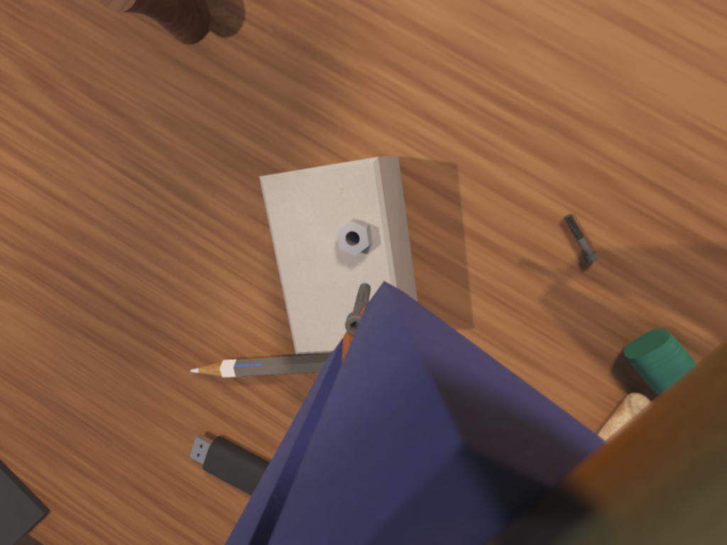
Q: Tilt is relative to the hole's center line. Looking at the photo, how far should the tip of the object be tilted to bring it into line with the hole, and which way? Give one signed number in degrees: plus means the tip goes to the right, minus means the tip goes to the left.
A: 8°

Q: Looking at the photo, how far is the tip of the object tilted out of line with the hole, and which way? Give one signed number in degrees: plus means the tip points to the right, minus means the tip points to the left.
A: -8°

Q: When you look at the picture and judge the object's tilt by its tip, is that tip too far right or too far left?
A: The tip is too far left.

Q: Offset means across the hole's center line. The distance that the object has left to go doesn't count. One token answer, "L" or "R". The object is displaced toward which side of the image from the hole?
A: R

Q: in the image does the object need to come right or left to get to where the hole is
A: left

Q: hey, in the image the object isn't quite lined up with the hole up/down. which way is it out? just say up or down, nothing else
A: down

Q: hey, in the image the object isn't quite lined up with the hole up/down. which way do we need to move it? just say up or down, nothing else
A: up

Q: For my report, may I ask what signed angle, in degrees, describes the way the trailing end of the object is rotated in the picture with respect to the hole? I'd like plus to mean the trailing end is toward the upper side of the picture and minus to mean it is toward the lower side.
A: -7°

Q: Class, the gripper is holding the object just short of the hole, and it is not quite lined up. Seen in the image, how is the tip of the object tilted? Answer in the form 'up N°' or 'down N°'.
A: up 7°
